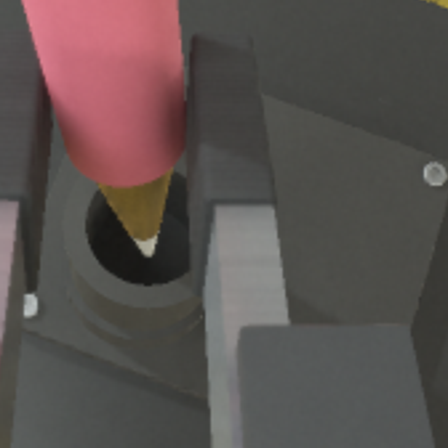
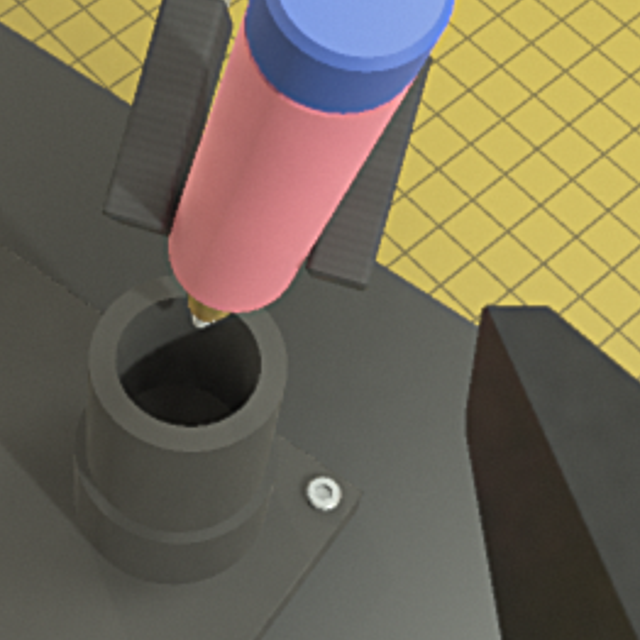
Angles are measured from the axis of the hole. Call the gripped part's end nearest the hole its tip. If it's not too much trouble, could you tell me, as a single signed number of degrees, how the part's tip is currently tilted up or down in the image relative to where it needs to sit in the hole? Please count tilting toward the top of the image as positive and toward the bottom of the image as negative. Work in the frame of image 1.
-13°
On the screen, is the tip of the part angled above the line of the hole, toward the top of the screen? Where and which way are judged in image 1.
No
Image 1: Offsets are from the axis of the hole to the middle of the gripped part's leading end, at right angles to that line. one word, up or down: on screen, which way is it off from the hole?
down
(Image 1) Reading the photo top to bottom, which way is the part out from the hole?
Toward the bottom
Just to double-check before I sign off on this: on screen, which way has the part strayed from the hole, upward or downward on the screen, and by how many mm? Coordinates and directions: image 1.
Downward, 5.8 mm
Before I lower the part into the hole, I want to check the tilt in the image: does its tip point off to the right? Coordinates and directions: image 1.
Yes
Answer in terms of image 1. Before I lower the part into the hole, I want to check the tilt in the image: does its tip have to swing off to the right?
No
